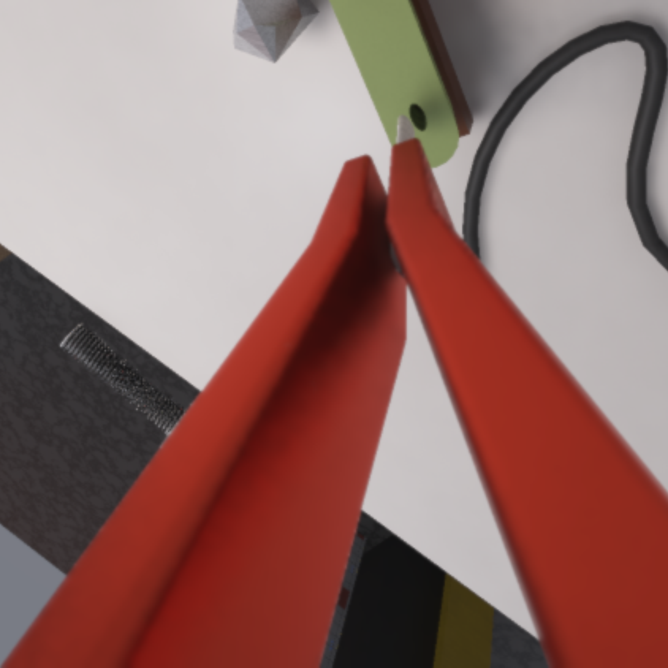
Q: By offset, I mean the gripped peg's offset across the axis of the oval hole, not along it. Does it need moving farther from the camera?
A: No.
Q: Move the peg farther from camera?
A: No
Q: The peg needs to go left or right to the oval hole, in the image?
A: Right
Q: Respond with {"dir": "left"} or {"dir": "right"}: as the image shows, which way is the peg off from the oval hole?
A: {"dir": "left"}
